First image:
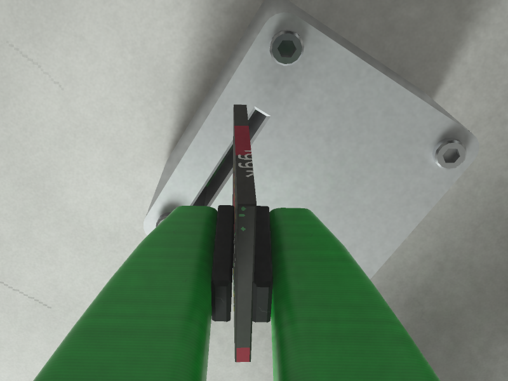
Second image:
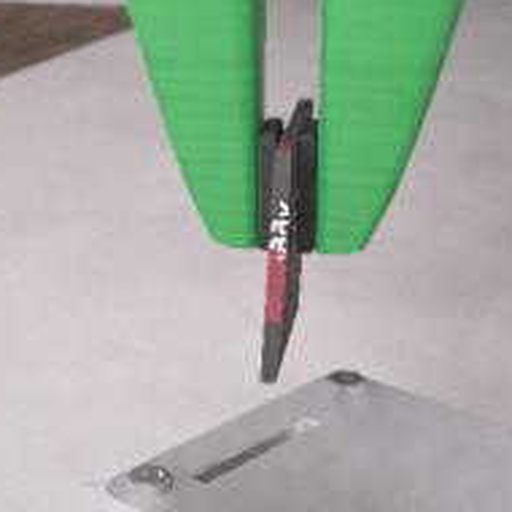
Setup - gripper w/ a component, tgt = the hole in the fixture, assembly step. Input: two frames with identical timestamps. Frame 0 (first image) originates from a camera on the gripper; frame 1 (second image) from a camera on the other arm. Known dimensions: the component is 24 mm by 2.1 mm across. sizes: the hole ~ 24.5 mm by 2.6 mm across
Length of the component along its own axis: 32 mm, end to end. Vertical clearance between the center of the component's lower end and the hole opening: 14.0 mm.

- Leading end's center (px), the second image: (280, 344)
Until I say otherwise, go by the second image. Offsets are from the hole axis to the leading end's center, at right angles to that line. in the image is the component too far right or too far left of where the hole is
too far right
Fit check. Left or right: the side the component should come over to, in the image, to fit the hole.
Left
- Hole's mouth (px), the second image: (256, 447)
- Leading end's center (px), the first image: (238, 170)
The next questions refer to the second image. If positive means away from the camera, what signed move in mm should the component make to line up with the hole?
-4 mm
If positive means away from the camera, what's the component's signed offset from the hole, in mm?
+4 mm
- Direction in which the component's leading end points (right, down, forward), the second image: [-0.02, 0.91, 0.42]
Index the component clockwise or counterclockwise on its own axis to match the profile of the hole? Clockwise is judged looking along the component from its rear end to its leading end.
Clockwise
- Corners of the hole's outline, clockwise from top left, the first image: (255, 110), (266, 117), (203, 212), (192, 206)
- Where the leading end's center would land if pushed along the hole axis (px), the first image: (240, 142)
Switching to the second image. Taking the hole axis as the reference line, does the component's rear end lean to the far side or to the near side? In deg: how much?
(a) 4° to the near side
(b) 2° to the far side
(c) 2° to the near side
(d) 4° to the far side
a
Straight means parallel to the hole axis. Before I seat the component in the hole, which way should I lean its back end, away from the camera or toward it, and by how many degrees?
Away from the camera, by 4 degrees.
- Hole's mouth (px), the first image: (228, 163)
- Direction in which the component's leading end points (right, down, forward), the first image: [-0.03, -0.48, 0.87]
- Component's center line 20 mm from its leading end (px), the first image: (242, 235)
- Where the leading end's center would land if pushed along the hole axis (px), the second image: (277, 435)
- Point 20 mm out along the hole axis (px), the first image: (223, 209)
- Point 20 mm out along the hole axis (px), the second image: (259, 314)
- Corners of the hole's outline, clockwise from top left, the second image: (190, 474), (302, 417), (316, 422), (204, 481)
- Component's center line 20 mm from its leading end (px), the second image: (289, 210)
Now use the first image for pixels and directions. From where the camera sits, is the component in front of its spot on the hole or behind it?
in front
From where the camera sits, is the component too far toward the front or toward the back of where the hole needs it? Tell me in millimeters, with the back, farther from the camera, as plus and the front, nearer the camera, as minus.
-5 mm
